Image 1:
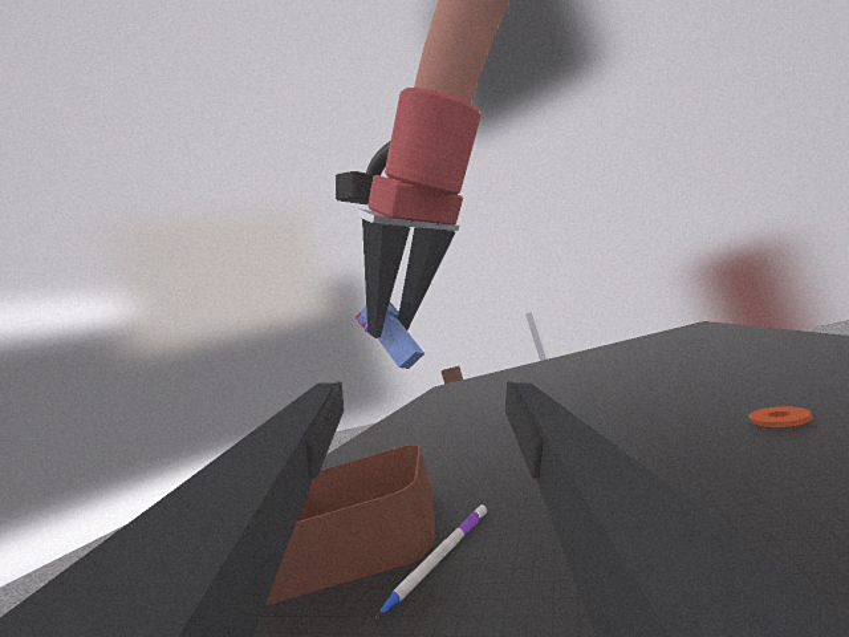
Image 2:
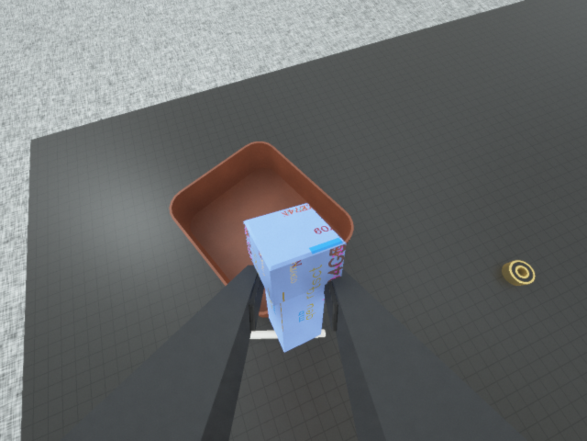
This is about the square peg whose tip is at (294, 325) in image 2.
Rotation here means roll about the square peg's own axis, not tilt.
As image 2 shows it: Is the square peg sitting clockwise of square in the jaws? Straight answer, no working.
No

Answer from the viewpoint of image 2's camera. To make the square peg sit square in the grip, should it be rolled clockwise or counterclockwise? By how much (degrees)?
Clockwise, 26 degrees
